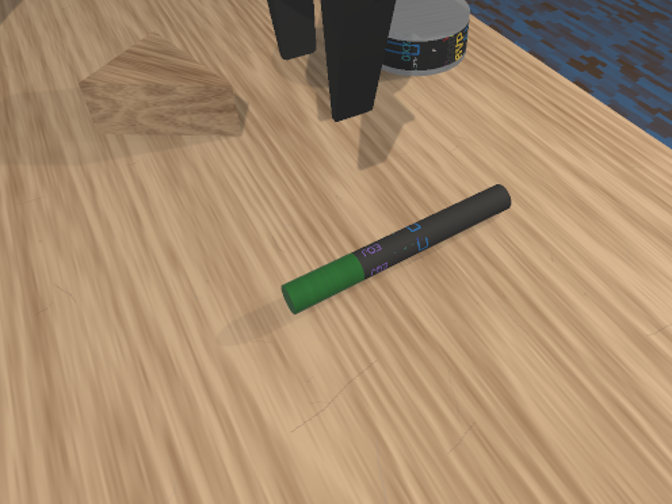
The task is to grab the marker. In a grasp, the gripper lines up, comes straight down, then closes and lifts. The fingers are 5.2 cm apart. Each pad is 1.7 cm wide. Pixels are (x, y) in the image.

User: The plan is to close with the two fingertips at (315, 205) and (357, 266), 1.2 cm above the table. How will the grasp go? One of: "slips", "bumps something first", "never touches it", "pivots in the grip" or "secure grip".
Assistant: bumps something first
